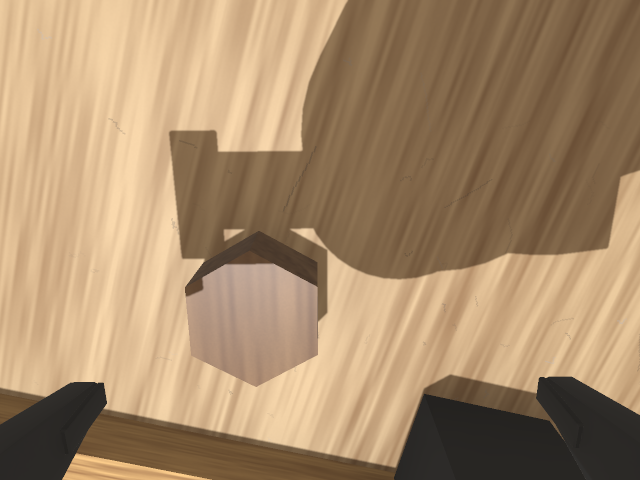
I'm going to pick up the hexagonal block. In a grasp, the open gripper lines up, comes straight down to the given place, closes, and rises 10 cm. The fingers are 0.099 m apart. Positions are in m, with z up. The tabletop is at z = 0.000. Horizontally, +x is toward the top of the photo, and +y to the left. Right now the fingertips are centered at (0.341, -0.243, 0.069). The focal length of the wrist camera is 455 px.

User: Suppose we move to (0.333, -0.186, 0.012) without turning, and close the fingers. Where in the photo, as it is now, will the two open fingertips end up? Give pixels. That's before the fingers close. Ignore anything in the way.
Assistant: (16, 316) and (296, 313)

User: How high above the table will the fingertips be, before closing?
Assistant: 0.012 m

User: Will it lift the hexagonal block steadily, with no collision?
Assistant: No.

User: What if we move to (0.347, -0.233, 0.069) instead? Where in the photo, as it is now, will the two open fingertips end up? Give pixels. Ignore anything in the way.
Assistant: (55, 368) and (493, 363)

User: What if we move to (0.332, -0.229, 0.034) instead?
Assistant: (113, 350) and (435, 346)
